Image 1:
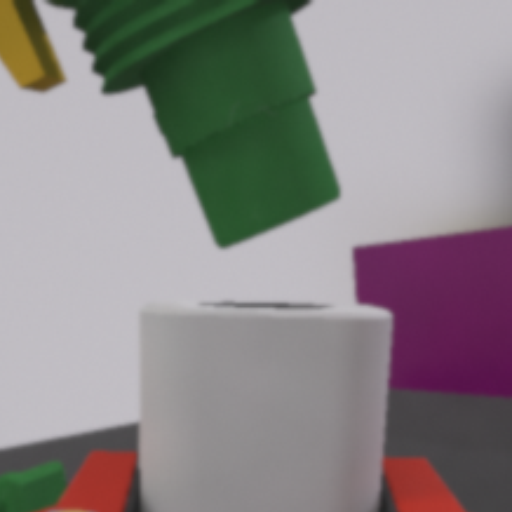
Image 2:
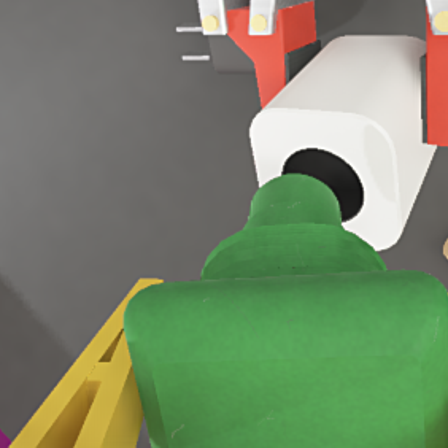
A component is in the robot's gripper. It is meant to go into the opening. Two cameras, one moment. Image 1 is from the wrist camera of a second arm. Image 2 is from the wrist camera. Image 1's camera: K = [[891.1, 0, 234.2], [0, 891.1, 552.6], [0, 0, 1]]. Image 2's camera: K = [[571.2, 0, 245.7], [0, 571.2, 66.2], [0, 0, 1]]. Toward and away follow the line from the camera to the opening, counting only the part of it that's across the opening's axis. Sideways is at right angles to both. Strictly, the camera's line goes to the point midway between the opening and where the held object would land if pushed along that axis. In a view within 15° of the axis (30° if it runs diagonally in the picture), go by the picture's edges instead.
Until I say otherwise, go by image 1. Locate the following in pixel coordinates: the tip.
(279, 223)
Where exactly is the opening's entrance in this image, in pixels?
(265, 305)
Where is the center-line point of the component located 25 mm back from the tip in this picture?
(208, 32)
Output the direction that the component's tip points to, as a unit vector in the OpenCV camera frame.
[0.38, 0.86, 0.34]
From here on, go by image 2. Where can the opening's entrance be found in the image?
(321, 186)
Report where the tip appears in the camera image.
(294, 211)
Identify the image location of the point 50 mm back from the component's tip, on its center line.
(291, 431)
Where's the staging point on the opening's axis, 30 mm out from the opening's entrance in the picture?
(261, 278)
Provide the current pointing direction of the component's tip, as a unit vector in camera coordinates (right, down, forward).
[0.09, -0.30, 0.95]
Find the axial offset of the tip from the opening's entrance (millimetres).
10.9 mm
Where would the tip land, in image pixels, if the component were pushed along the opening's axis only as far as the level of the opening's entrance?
(314, 183)
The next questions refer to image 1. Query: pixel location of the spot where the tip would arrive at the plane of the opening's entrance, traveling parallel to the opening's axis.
(276, 305)
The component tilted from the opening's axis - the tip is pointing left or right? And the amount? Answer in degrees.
right, 23°
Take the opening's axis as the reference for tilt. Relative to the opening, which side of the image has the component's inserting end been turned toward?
Right
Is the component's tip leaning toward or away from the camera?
It's leaning away from the camera.
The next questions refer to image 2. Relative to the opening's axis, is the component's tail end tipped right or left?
right
